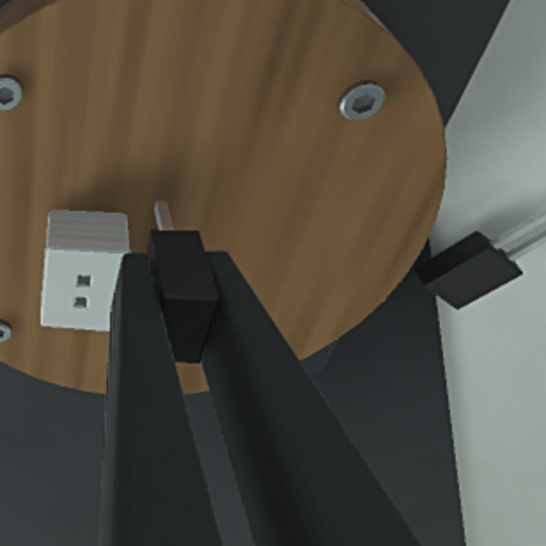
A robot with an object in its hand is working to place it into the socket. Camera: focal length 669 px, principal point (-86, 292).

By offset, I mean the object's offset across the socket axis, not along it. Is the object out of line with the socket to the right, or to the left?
right

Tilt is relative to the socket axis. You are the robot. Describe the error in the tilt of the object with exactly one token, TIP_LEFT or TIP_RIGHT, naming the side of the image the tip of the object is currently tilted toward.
TIP_LEFT

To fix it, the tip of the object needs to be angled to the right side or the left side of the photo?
It needs to be angled to the right side.

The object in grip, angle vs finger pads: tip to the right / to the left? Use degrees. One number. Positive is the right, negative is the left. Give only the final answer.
5.4

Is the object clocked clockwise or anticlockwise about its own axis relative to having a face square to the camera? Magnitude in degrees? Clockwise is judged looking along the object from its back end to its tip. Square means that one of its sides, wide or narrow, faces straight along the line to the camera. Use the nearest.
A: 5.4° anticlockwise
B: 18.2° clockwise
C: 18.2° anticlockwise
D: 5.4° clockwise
B

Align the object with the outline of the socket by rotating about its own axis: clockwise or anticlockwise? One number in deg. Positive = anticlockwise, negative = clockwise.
-1.1

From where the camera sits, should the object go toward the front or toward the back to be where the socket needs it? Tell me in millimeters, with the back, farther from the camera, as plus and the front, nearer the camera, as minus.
+18.4 mm
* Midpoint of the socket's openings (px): (82, 292)
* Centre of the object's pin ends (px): (157, 219)
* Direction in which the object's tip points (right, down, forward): [0.15, -0.65, 0.75]
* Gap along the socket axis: 5.8 mm
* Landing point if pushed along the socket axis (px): (154, 198)
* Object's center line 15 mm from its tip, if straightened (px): (167, 284)
